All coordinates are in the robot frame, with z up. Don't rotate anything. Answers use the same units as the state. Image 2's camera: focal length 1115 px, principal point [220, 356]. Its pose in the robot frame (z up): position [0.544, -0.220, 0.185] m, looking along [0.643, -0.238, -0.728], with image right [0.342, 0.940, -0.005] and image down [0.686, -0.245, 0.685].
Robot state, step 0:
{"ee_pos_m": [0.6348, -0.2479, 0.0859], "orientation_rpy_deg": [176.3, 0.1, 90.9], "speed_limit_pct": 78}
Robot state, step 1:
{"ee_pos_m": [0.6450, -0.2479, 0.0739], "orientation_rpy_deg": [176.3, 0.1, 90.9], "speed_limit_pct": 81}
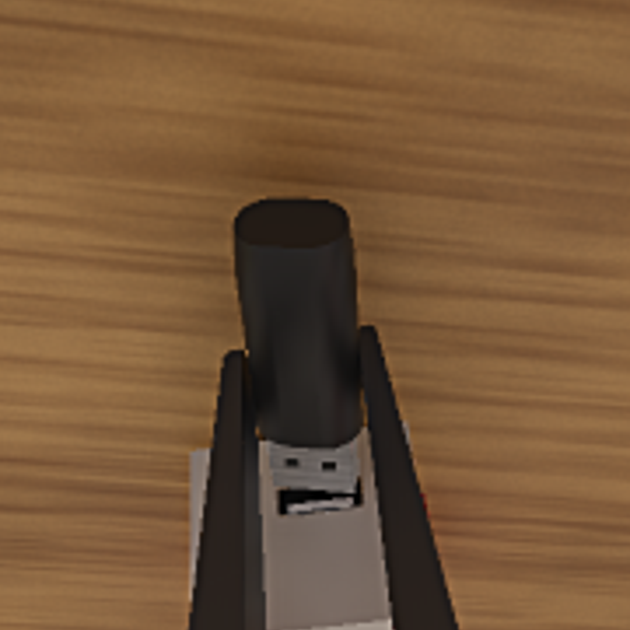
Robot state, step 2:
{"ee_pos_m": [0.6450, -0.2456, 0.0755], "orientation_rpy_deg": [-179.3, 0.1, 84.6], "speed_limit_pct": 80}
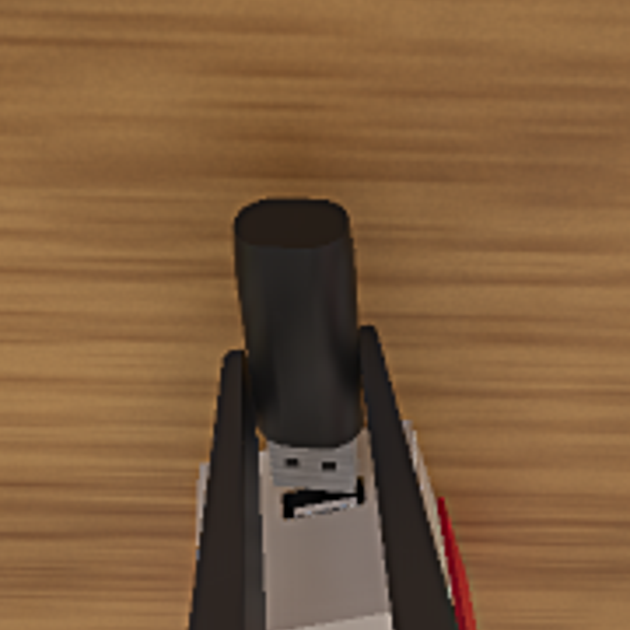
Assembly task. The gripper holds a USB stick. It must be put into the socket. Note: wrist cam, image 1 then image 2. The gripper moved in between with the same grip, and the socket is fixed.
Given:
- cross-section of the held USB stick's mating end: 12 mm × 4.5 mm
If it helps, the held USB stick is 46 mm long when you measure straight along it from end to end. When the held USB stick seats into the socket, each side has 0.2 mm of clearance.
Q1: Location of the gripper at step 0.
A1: [0.6348, -0.2479, 0.0859]
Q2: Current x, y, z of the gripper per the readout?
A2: [0.6450, -0.2456, 0.0755]
